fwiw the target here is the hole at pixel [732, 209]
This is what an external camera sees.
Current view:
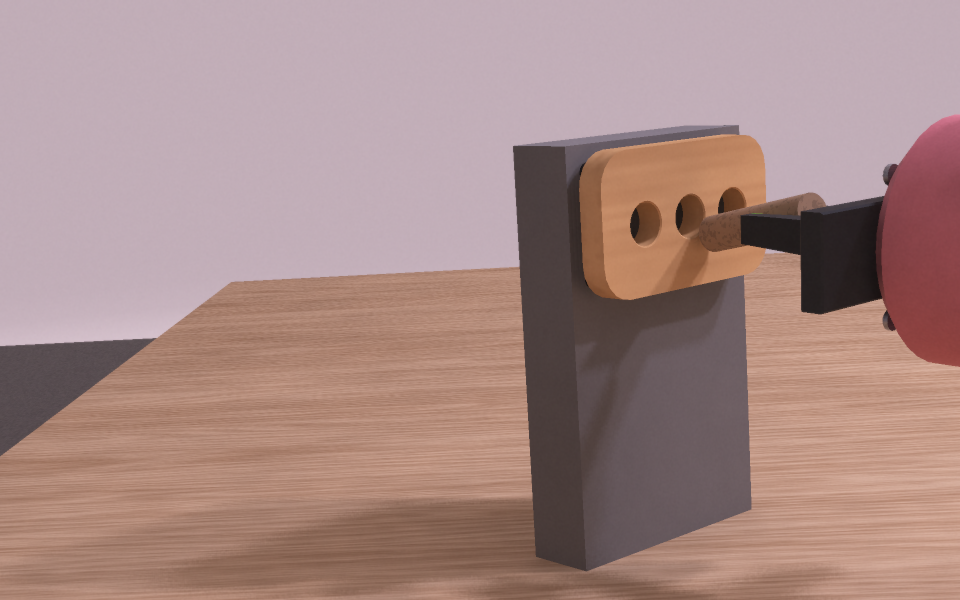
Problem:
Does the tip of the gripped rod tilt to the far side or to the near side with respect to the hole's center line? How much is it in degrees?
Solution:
Far side, 12 degrees

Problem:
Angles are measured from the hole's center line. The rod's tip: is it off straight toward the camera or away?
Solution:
Away, by 12°.

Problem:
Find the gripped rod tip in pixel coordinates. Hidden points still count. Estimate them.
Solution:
(713, 233)

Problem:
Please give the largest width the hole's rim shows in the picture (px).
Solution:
42 px

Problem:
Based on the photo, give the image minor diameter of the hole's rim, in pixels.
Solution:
27 px

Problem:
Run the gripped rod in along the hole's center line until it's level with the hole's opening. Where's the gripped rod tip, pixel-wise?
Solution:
(704, 233)

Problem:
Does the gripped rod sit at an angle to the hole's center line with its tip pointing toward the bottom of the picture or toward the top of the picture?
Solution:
Down

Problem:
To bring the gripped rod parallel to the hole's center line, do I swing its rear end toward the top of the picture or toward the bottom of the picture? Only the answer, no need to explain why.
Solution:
Down

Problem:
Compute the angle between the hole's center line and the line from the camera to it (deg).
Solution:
51 degrees

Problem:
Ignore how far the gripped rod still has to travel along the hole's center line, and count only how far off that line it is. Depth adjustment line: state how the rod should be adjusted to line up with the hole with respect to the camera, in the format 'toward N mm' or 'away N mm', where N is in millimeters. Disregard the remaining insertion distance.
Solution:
away 10.9 mm

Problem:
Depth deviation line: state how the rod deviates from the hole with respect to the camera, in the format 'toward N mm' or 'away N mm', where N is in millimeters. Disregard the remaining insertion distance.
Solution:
toward 10.9 mm

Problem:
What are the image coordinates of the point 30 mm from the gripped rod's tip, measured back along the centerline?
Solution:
(788, 217)

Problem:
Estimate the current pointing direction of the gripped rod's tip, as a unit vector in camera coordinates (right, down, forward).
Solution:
[-0.50, 0.10, 0.86]
